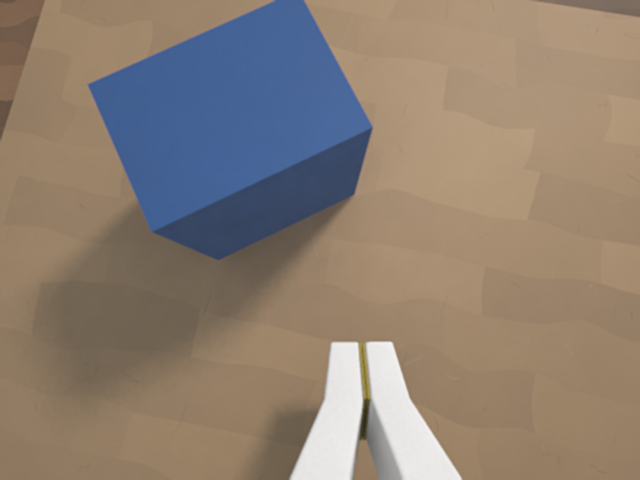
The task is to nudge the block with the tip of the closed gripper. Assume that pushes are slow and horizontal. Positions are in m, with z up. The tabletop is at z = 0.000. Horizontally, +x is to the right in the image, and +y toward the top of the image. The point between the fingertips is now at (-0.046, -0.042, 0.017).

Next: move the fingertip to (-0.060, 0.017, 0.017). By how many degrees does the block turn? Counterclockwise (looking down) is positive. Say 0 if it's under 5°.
29
